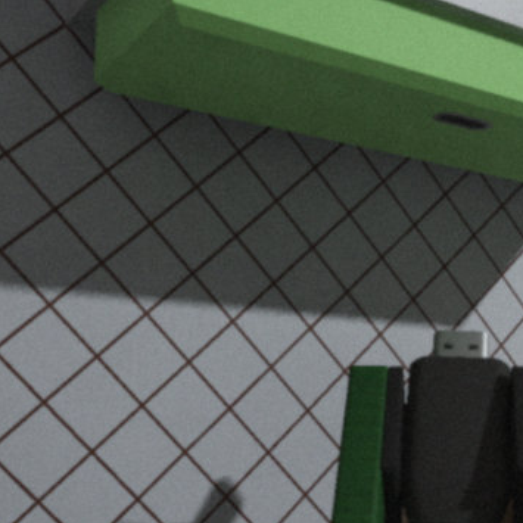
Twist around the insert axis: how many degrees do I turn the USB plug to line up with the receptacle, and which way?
37°, clockwise

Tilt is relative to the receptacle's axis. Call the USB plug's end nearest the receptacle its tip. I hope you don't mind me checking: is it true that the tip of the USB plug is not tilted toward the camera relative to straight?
Yes

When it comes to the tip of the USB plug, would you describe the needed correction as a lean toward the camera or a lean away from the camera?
Toward
